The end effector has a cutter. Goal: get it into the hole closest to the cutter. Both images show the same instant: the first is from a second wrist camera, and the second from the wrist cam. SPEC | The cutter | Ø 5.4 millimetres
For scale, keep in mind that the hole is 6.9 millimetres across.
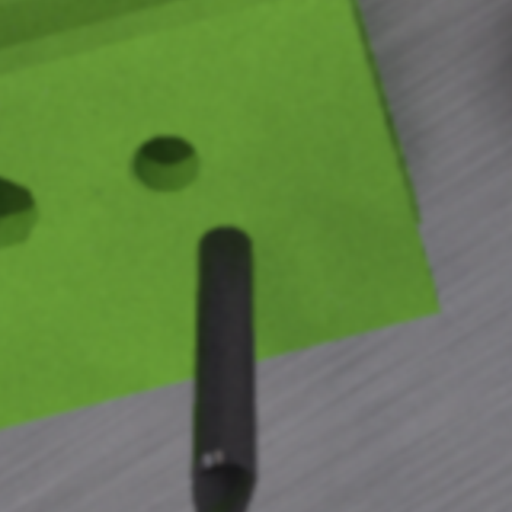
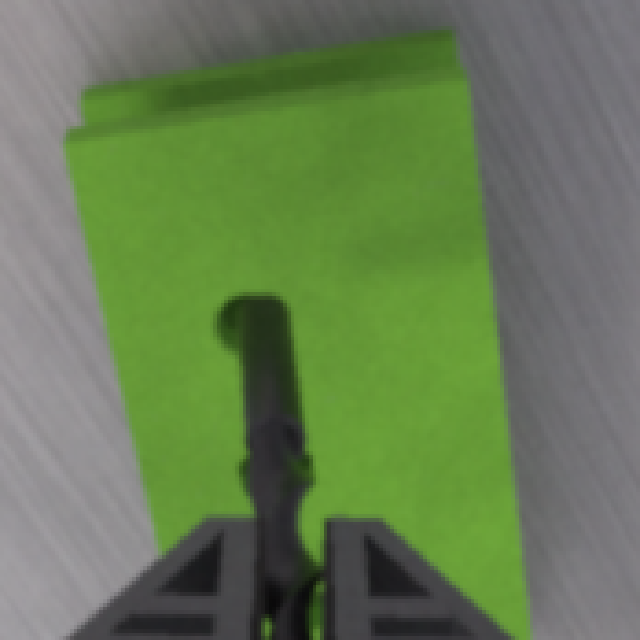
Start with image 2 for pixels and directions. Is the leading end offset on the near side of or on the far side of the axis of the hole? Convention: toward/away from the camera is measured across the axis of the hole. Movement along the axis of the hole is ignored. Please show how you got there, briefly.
Image 2: leading end at (263, 316), hole at (248, 326)
Image 1: leading end at (225, 243), hole at (166, 167)
Let g be the gap along the axis, d the offset away from image 2's camera, and s the offset to the right in image 2
s ≈ 1.5 mm
In image 2 it looks -1.1 mm out along the axis: 0.41 g + 0.91 d - 0.01 s = -1.1
In image 1 it looks 6.8 mm out along the axis: 0.58 g + 0.08 d + 0.81 s = 6.8
Solving: g = 10.4 mm, d = -5.9 mm
So: Near side
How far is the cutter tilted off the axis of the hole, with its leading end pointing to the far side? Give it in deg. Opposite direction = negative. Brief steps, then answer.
Leading end at (263, 316)
50 mm back along its center line: (291, 598)
If it were straight, that would be at (249, 587)
The difference has a component of 8.9 px to the far side
At about 11.33 px/mm, that's 8.9 / 11.33 = 0.8 mm
Its tail end leans asin(0.8 / 50) = 1° that way, so its leading end points to the near side
So: -1
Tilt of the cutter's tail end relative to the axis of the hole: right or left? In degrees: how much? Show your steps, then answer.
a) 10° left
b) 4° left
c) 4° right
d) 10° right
Leading end at (263, 316)
50 mm back along its center line: (291, 598)
If it were straight, that would be at (249, 587)
The difference has a component of 43.0 px right
At about 13.38 px/mm, that's 43.0 / 13.38 = 3.2 mm
Its tail end leans asin(3.2 / 50) = 4° that way, so its leading end points left
So: c
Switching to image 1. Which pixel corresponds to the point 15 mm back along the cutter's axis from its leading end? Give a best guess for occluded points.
(224, 368)
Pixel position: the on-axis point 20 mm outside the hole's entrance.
(160, 304)
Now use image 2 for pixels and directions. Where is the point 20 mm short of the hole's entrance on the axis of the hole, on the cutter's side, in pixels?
(242, 410)
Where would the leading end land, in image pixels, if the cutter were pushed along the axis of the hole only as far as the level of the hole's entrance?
(265, 275)
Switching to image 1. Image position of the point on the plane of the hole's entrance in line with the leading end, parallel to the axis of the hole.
(224, 175)
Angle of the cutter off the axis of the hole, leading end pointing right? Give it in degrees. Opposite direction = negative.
1
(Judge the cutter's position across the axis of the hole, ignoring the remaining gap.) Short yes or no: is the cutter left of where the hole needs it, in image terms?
No
